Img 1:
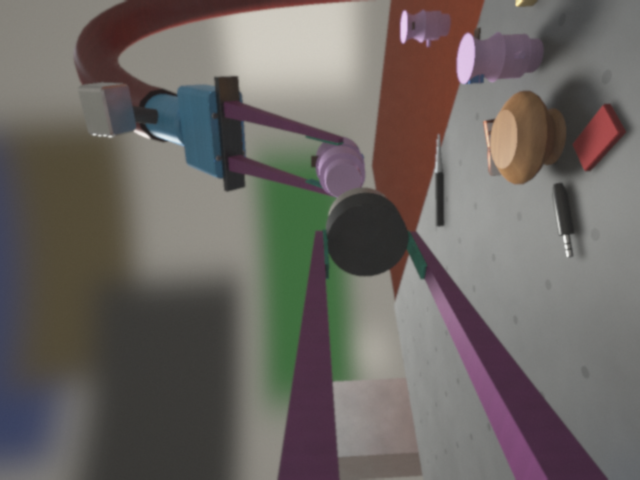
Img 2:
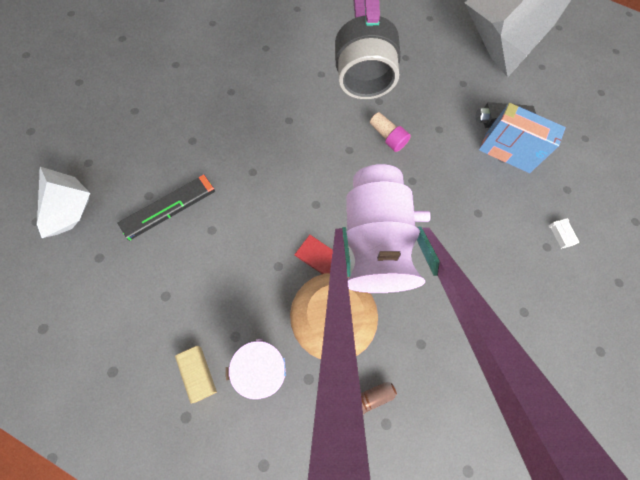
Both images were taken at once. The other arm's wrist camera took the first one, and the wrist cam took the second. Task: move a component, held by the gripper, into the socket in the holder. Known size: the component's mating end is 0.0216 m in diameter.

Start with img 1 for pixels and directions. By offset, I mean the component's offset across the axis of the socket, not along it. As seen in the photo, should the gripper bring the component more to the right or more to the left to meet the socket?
It should bring it more to the right.

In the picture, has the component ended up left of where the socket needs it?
Yes
